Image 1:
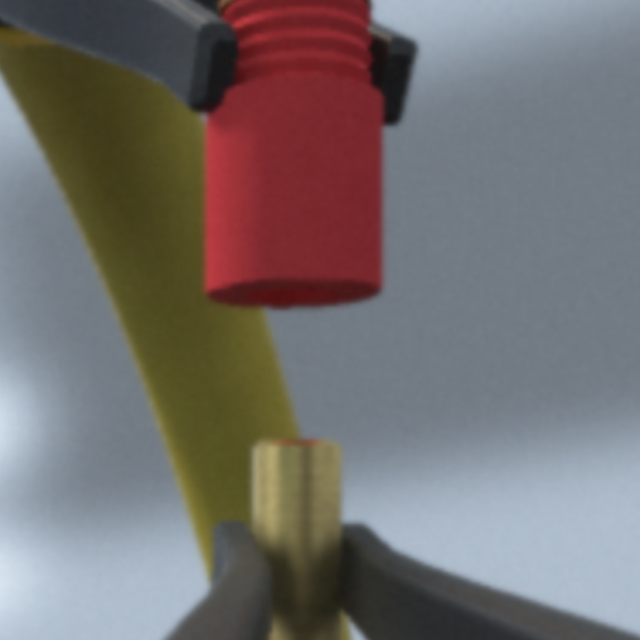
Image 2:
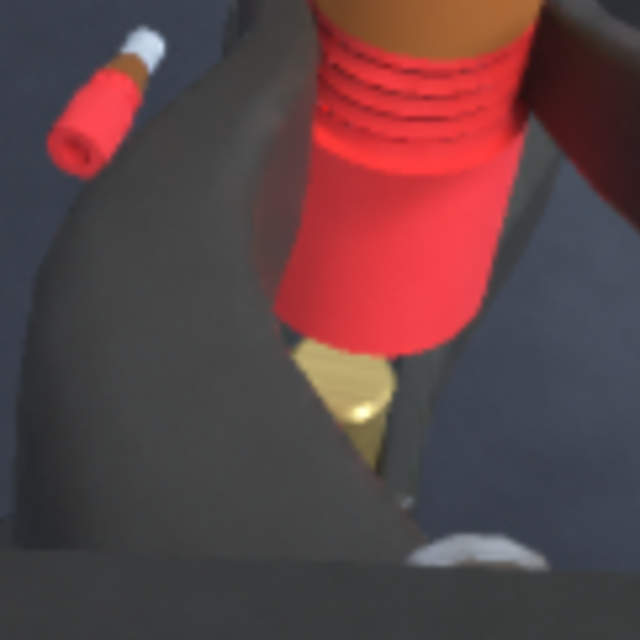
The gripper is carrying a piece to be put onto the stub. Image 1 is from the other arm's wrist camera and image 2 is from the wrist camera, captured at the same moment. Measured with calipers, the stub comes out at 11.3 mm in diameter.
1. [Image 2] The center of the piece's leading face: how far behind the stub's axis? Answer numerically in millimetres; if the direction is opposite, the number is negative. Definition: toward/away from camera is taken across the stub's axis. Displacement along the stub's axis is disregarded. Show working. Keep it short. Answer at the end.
Image 2: leading end at [366, 262], stub at [340, 370]
Image 1: leading end at [292, 295], stub at [298, 441]
Let g be the gap along the axis, d the offset away from image 2's camera, and s the offset to the right in image 2
s ≈ 0.4 mm
In image 2 it looks 10.4 mm out along the axis: 0.62 g + 0.79 d = 10.4
In image 1 it looks 18.9 mm out along the axis: 1.0 g + 0.05 d + 0.01 s = 18.9
Solving: g = 19.0 mm, d = -1.7 mm
So: -1.7
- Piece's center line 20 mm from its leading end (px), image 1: [293, 140]
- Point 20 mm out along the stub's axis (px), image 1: [298, 285]
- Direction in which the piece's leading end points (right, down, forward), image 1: [0.00, 1.00, 0.02]
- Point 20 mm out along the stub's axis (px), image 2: [366, 241]
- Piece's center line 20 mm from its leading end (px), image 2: [395, 114]
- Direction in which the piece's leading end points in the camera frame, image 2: [-0.06, 0.74, 0.67]
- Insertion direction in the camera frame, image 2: [-0.06, 0.74, 0.67]
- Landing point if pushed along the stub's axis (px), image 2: [341, 384]
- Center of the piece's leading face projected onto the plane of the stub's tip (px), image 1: [292, 442]

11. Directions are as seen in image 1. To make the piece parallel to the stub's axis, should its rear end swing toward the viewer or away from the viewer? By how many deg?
0°

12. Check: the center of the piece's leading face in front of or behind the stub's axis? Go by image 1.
Behind

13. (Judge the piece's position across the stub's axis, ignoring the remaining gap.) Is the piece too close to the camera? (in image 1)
No.
